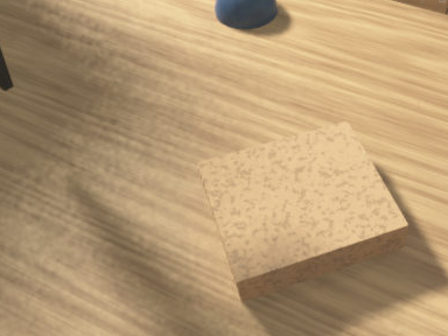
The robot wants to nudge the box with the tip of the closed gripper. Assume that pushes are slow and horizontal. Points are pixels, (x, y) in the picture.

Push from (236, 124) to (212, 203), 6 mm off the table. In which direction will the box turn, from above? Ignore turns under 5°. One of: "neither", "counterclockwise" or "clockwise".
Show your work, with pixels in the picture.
In the picture, it goes mostly down.
The center of mass is at (298, 204). Projected to the push's height, it's at (299, 209).
The push's line passes left of the center of mass.
Pushing down, left of the center of mass, turns it counterclockwise.
Answer: counterclockwise
